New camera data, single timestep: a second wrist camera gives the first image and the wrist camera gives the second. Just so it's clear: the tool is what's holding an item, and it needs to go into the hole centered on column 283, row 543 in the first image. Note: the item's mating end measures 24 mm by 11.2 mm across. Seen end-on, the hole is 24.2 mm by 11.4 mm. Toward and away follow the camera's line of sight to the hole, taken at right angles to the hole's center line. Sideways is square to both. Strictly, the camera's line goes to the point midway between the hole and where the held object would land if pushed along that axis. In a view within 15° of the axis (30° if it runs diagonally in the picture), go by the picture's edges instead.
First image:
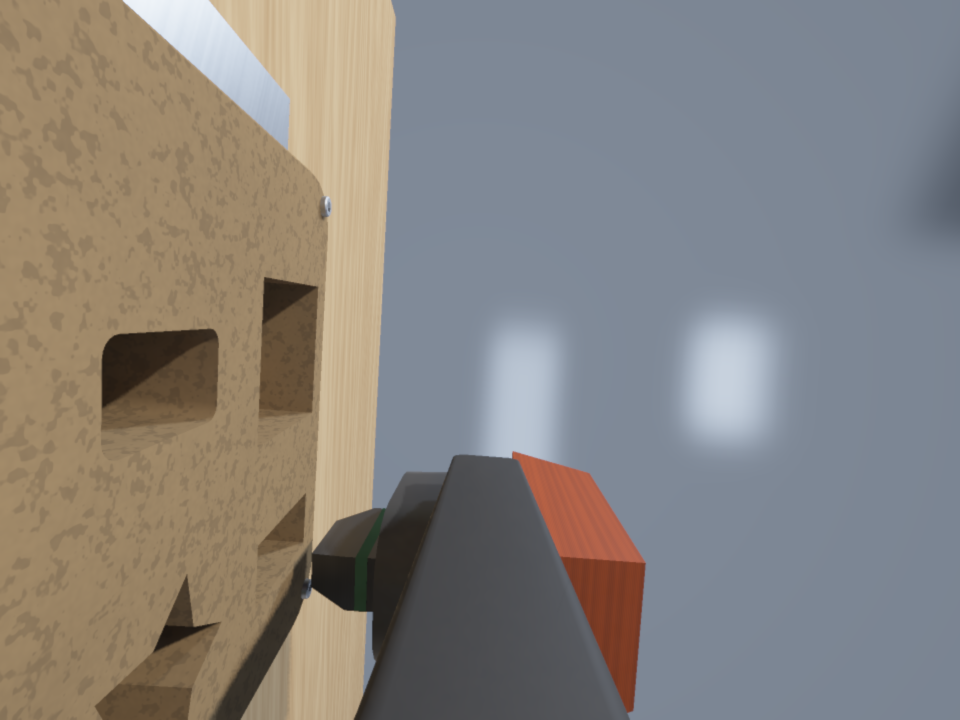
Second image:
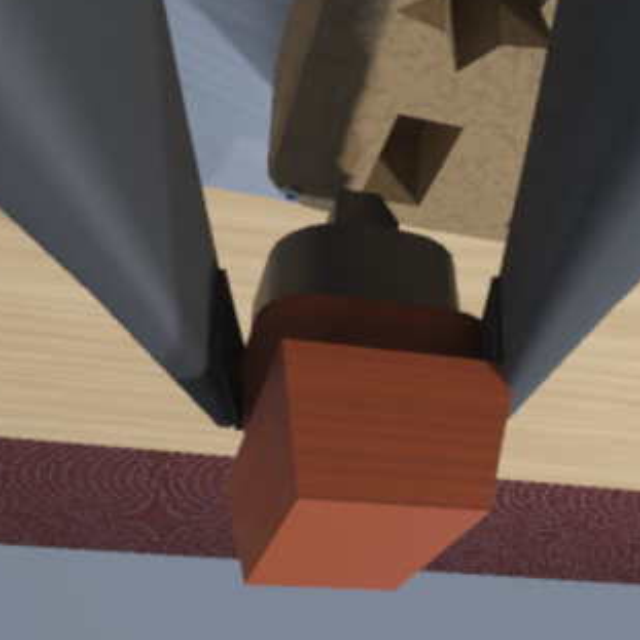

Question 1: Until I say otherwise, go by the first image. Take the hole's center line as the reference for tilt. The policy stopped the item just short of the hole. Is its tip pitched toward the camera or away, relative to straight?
Its tip is pitched away from the camera.

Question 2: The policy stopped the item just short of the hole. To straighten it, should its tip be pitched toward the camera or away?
Its tip should be pitched toward the camera.

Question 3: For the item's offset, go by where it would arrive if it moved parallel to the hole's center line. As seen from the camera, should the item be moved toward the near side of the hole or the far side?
near

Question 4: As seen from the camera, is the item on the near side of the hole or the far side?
far

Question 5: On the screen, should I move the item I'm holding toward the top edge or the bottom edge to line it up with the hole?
top

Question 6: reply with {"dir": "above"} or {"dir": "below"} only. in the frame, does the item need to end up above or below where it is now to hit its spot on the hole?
{"dir": "above"}

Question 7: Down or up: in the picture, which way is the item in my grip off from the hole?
down
